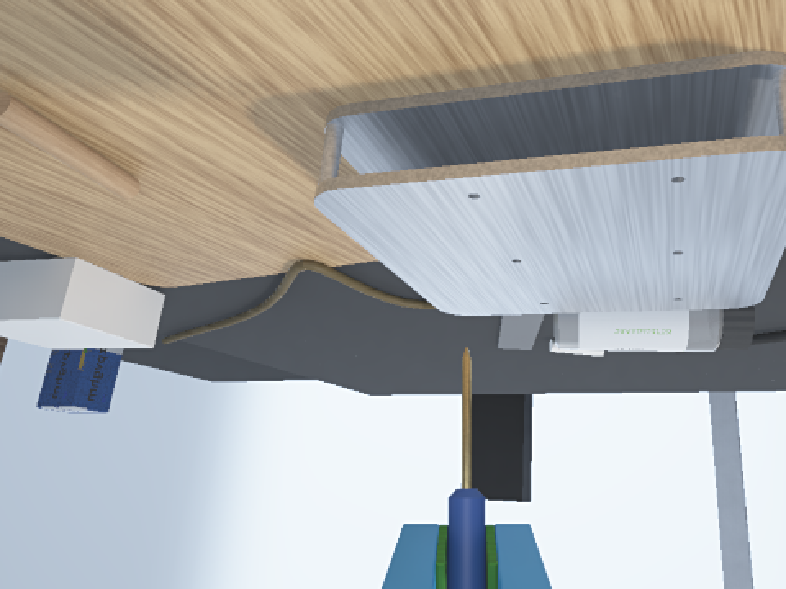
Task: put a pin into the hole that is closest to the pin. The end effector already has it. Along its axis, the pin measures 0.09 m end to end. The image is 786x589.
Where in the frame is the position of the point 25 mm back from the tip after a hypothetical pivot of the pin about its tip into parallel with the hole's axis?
(461, 453)

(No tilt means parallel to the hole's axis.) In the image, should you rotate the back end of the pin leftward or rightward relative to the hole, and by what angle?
Leftward, 3°

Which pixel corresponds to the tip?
(466, 346)

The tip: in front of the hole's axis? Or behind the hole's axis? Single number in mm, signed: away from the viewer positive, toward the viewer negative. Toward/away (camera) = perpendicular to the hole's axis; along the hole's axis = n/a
0.2

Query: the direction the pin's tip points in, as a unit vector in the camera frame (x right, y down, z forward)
[0.00, -0.93, 0.36]

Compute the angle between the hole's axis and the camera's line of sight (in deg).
65

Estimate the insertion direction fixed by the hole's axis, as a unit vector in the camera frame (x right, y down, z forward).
[0.05, -0.93, 0.35]

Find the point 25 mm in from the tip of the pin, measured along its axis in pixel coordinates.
(466, 453)

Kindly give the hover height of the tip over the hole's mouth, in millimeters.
40.4

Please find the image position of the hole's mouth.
(474, 196)

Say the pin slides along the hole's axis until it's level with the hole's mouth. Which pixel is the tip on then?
(474, 196)

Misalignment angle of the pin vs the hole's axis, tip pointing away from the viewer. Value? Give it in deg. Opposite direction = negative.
0
